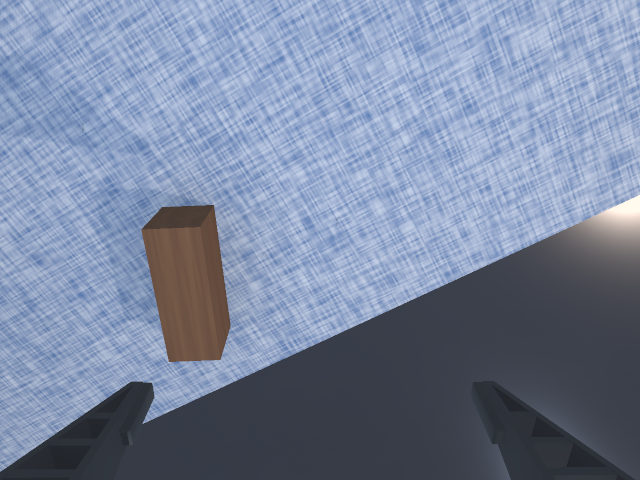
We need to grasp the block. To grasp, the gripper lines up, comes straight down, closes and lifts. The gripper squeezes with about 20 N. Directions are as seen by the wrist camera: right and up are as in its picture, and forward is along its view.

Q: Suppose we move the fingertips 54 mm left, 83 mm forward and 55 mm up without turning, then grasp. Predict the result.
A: The fingers miss it, and close on air.

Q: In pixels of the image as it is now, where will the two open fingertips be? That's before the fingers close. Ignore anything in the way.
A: [96, 188] and [274, 189]

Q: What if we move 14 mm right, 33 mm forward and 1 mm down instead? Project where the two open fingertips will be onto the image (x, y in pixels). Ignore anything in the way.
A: [241, 357] and [481, 357]

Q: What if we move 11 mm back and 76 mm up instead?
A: [135, 35] and [487, 38]

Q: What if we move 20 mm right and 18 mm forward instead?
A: [252, 366] and [522, 366]

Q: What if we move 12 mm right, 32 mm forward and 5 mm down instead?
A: [231, 370] and [473, 370]
